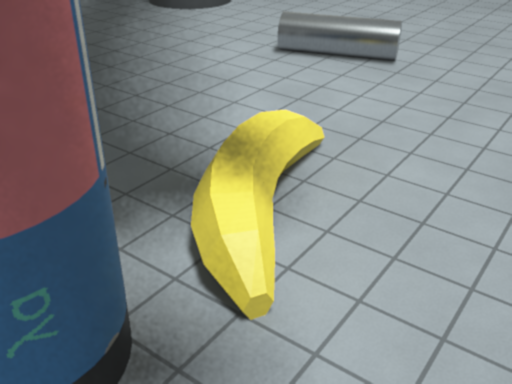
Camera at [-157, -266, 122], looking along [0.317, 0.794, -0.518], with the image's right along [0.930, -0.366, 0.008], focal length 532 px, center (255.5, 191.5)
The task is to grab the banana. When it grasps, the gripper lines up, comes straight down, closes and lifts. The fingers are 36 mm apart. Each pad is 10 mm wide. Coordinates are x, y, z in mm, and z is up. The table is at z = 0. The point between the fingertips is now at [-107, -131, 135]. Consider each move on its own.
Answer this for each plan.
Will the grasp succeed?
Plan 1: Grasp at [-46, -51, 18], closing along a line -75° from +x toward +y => No.
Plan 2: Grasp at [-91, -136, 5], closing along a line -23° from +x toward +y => No.
